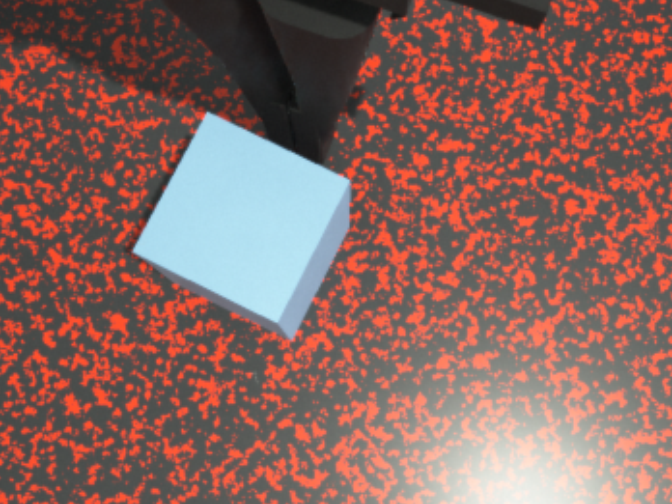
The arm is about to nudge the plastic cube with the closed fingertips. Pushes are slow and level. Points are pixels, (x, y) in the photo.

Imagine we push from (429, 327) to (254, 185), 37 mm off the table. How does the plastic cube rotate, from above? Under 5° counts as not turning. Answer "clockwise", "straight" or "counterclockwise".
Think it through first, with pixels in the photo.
In the photo, it goes mostly left.
The center of mass is at (253, 237). Projected to the push's height, it's at (244, 220).
The push's line passes above the center of mass.
Pushing left, above the center of mass, turns it counterclockwise.
Answer: counterclockwise
